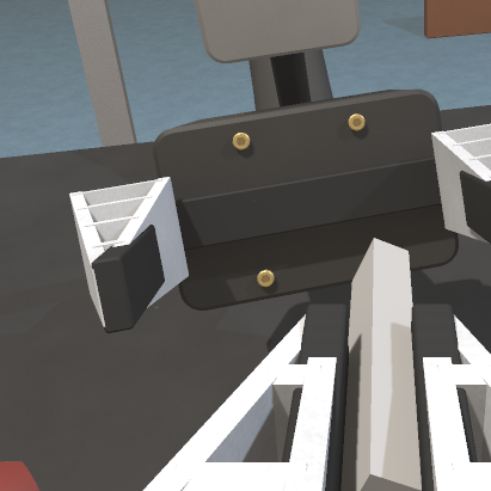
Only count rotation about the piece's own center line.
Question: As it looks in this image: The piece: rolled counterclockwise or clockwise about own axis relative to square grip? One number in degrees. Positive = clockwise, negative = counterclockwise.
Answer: 24
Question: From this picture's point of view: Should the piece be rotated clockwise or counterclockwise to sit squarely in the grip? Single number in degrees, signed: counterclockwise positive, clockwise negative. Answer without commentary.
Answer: 24
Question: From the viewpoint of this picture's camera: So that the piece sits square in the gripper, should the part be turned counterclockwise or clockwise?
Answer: Counterclockwise
